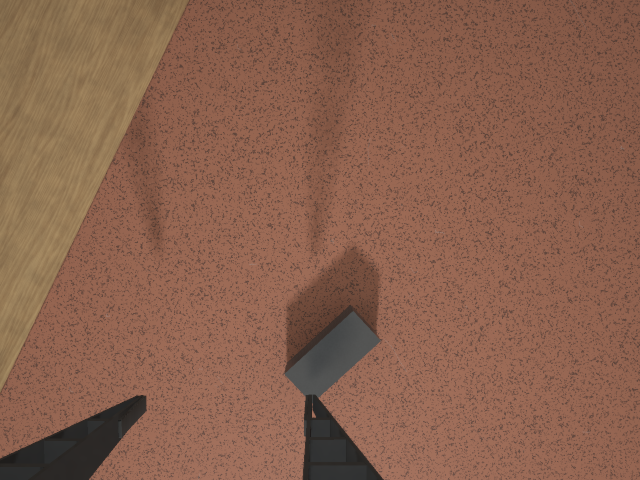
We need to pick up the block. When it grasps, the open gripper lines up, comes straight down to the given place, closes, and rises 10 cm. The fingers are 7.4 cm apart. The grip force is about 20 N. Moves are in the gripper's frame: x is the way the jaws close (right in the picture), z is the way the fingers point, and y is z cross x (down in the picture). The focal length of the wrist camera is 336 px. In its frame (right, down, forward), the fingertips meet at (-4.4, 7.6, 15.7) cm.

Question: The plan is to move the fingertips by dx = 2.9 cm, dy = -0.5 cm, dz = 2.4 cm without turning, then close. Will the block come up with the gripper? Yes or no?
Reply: No
